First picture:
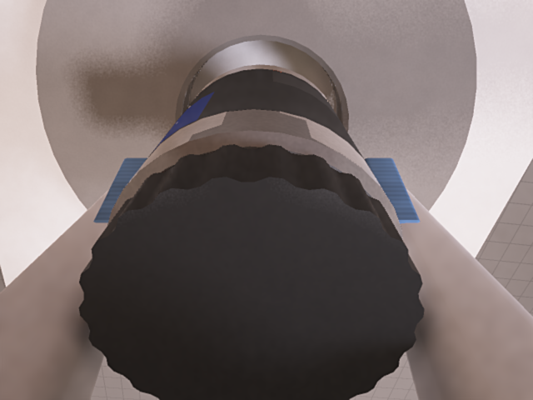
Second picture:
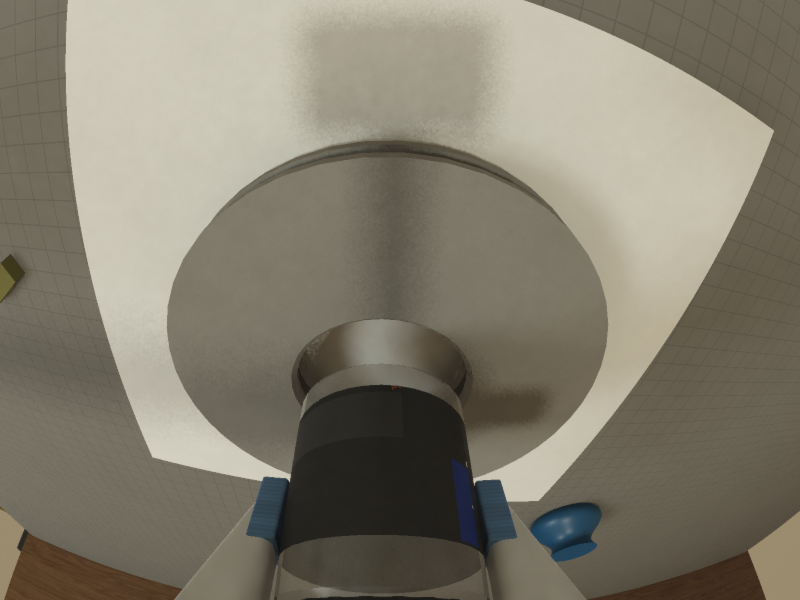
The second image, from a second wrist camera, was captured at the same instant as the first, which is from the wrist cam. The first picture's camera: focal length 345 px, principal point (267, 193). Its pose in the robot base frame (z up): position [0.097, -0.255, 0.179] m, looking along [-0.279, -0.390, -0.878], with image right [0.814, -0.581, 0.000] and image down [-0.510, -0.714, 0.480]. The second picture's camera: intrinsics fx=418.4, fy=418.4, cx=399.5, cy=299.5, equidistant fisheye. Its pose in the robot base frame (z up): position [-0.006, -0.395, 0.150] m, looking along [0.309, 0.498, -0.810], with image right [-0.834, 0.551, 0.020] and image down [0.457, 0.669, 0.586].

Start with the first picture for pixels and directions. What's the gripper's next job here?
It's lined up and straight, so push it straight in.
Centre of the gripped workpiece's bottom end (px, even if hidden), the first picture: (261, 144)
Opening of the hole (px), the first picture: (262, 129)
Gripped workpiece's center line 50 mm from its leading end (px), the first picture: (257, 211)
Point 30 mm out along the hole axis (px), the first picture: (261, 156)
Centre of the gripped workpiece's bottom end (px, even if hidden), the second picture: (382, 416)
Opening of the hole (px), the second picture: (382, 389)
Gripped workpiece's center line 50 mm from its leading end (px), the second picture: (381, 539)
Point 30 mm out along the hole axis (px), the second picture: (381, 451)
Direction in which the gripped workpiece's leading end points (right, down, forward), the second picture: [-0.02, -0.59, 0.81]
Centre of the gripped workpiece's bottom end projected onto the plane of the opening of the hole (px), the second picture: (382, 387)
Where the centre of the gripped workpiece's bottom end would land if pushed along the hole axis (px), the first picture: (261, 132)
